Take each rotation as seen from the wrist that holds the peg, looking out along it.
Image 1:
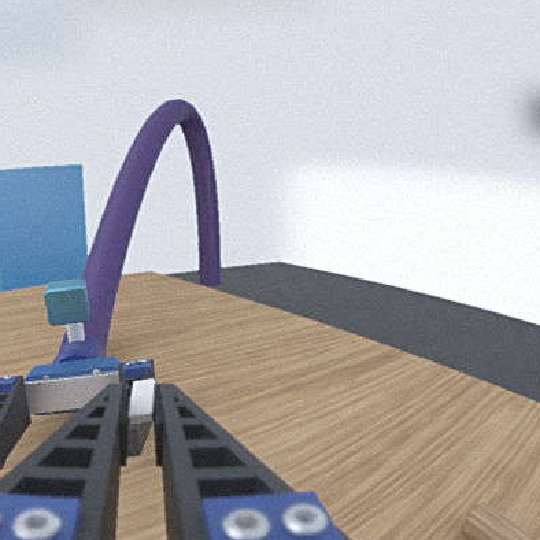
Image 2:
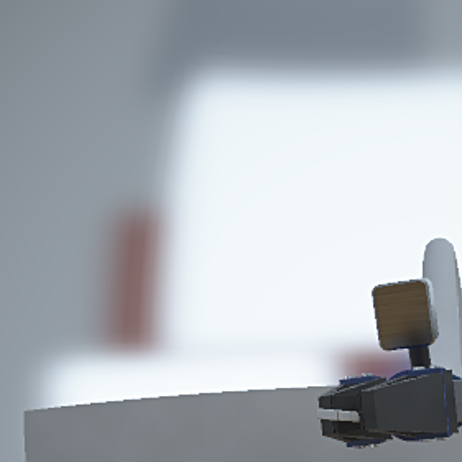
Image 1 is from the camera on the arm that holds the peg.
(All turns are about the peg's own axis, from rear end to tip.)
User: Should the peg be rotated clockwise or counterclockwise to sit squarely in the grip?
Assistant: Clockwise
